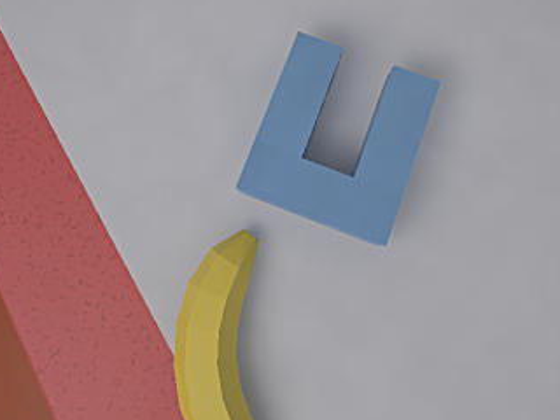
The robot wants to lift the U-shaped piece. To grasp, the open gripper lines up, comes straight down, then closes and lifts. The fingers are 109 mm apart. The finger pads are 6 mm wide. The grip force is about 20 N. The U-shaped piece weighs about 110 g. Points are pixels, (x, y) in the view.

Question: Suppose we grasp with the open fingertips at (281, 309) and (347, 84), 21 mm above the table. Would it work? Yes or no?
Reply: Yes
